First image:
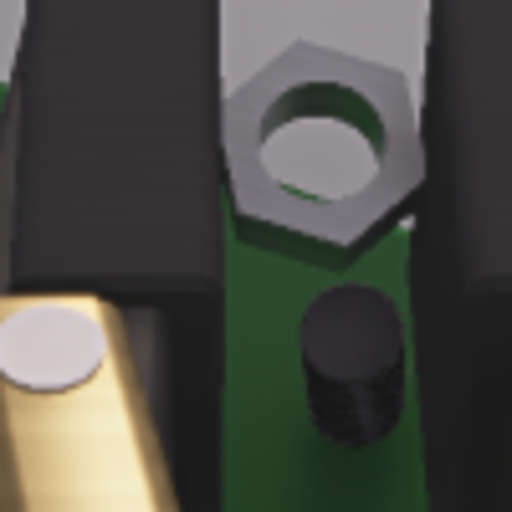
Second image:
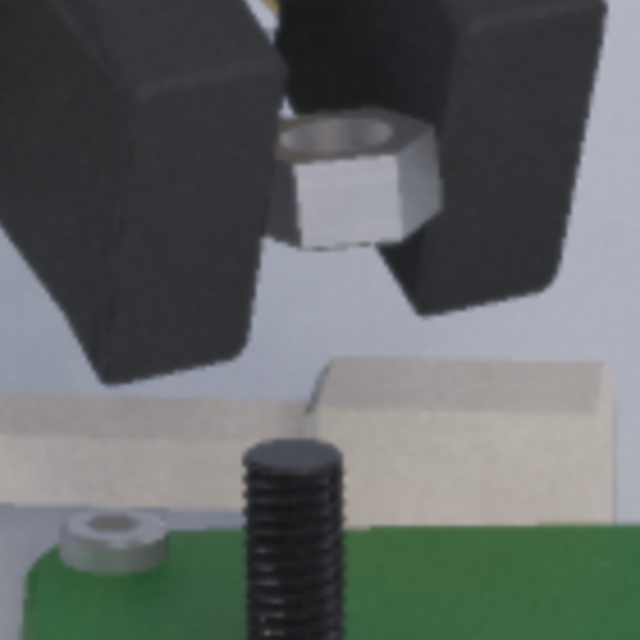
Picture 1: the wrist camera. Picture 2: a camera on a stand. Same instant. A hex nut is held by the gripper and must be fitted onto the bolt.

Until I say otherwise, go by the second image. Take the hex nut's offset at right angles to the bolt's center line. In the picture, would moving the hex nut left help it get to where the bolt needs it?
Yes
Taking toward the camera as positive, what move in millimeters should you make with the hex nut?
-3 mm
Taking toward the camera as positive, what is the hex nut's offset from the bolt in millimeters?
3 mm
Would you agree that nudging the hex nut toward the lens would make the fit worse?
Yes
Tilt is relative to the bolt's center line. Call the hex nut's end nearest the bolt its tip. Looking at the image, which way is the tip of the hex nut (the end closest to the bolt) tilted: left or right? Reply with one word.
right
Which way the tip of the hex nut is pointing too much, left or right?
It points too much to the right.
